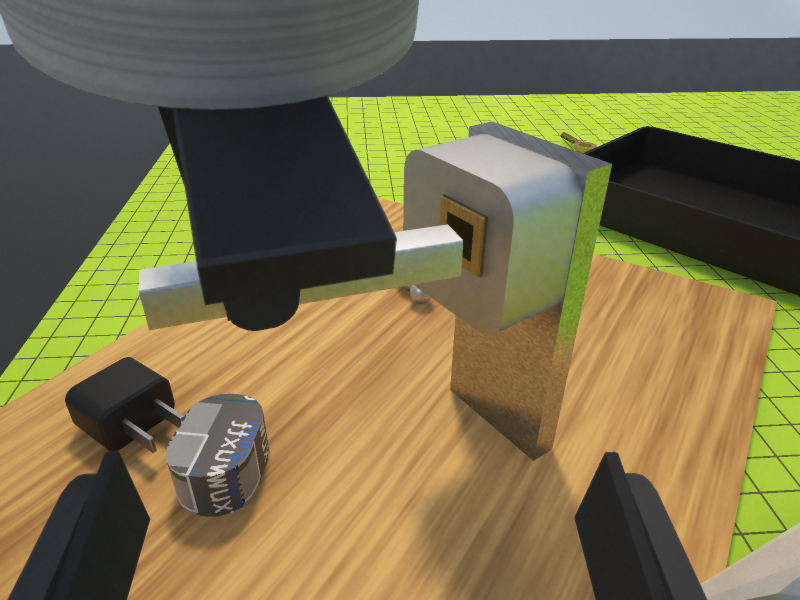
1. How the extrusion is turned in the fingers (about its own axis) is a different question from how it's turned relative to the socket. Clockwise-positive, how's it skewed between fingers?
-15.1°

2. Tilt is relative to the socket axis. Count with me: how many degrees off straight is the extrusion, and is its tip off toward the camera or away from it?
13.8 degrees, toward the camera.

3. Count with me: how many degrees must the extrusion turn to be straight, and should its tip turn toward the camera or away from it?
13.8 degrees, away from the camera.

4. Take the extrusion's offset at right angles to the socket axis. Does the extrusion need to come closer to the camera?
No.

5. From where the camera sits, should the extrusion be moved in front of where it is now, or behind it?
behind

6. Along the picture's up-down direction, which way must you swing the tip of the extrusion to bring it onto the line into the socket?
Upward

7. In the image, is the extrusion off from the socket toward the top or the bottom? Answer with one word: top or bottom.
bottom

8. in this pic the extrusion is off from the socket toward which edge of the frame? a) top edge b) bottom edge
b
